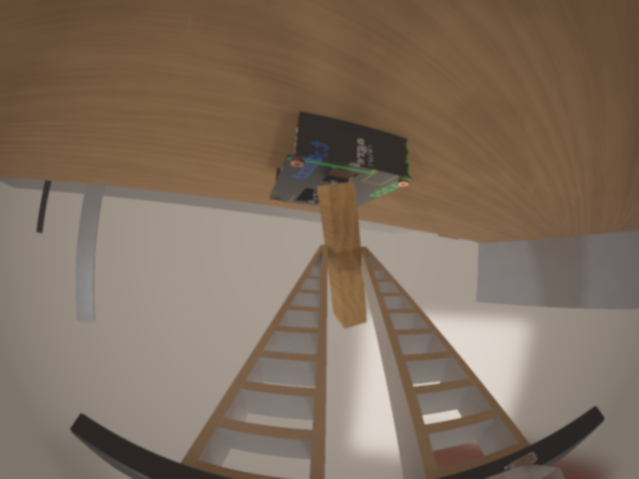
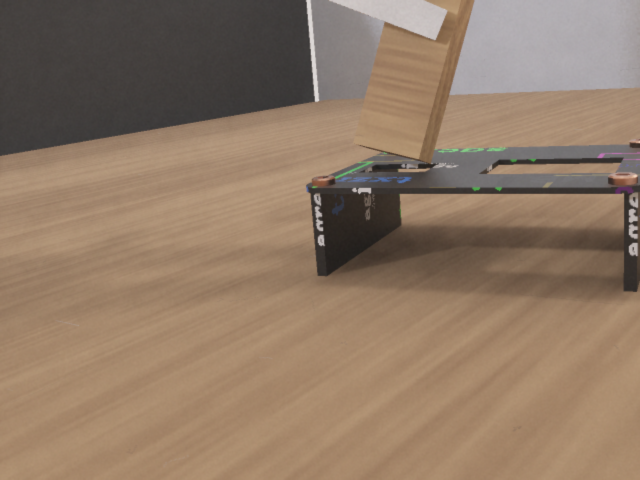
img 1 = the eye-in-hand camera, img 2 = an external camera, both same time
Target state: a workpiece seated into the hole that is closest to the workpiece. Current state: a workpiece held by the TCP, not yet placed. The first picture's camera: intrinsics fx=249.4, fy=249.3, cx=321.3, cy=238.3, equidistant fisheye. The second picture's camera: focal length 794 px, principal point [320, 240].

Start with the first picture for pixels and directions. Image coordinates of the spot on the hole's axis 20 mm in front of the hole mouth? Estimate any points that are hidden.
[338, 212]

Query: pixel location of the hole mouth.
[339, 177]

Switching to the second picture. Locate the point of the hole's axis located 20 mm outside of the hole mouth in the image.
[395, 100]

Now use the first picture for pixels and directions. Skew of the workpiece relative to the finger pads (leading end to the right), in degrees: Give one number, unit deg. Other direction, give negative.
-10

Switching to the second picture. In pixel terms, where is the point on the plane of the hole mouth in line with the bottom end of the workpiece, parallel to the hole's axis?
[393, 169]

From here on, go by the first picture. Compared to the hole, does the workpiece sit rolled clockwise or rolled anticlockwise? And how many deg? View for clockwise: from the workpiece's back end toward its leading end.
anticlockwise, 2°

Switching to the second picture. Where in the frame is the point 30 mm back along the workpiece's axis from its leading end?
[418, 54]

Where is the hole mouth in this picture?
[399, 167]

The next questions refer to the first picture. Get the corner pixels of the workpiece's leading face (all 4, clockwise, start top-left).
[317, 186], [327, 184], [354, 181], [340, 183]

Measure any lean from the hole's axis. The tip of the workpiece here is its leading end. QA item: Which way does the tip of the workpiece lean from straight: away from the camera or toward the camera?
The tip leans 19° toward the camera.

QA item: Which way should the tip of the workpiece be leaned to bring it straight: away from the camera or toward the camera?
The tip should be leaned 19° away from the camera.

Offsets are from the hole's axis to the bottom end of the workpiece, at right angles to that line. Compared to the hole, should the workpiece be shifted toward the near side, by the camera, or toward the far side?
Toward the far side, 1.8 mm.

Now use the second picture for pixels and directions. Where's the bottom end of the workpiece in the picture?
[392, 153]

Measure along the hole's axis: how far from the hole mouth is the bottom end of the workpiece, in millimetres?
4.8 mm

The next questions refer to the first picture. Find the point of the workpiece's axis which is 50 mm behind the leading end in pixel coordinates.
[344, 271]

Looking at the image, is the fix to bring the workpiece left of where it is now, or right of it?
The fix is to bring it right.

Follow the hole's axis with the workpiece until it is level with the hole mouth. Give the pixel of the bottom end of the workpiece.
[334, 175]

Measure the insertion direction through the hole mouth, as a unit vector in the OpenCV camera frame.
[0.05, -0.99, 0.11]

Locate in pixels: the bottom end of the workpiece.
[334, 184]

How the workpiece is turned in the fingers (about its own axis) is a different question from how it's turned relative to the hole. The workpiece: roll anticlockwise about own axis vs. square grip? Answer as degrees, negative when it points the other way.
-17

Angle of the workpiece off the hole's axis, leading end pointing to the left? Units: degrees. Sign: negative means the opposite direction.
9

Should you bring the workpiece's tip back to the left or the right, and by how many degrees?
The right, 9°

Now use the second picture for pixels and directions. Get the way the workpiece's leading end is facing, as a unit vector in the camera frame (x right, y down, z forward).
[-0.25, 0.96, 0.10]
